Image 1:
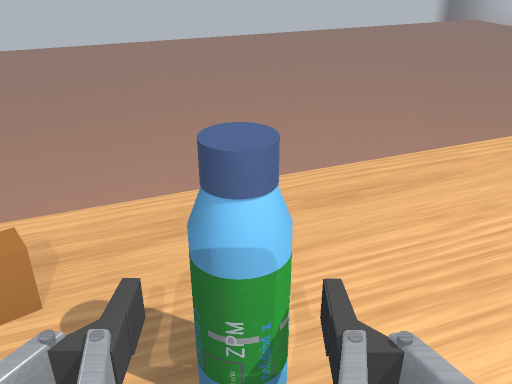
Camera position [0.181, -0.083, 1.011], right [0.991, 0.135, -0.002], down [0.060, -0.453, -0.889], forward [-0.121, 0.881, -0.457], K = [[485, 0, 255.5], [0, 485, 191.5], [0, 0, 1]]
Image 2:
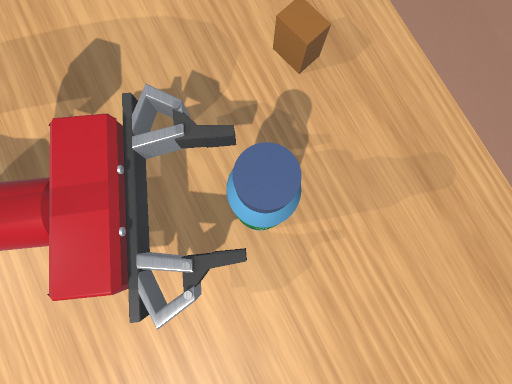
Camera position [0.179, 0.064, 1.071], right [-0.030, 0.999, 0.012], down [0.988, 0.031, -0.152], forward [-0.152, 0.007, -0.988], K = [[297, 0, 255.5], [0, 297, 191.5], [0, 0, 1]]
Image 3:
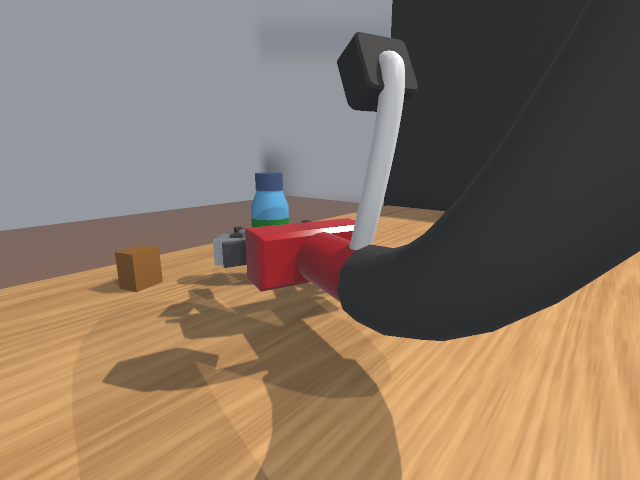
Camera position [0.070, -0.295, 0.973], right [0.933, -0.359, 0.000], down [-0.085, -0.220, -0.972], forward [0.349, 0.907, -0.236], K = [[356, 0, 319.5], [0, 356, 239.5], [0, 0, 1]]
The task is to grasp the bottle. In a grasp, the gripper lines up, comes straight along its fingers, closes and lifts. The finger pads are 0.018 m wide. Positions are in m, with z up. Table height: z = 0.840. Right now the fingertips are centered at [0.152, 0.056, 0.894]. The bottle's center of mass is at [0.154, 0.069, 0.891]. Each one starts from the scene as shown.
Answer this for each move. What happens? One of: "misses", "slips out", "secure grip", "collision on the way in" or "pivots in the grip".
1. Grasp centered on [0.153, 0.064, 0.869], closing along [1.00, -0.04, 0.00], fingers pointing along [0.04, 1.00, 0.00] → secure grip
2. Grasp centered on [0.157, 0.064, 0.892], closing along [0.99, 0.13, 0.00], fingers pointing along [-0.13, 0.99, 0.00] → secure grip
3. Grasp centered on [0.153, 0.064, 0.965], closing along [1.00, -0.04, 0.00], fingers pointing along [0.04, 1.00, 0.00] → misses
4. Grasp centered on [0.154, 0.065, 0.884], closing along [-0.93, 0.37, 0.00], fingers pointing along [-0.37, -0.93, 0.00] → secure grip
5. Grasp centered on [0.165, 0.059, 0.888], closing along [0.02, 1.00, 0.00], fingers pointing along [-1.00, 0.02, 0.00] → slips out
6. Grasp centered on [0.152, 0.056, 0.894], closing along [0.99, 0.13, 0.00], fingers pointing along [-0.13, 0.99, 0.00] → slips out
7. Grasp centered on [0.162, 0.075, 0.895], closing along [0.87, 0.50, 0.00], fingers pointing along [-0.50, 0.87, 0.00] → secure grip
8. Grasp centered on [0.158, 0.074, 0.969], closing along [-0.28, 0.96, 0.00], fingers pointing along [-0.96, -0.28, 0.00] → misses
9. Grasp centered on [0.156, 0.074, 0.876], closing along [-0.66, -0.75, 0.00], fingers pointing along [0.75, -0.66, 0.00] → collision on the way in
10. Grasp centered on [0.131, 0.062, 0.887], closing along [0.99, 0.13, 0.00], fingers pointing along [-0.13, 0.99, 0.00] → collision on the way in
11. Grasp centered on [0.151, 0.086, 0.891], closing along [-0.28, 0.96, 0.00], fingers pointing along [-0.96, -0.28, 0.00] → collision on the way in
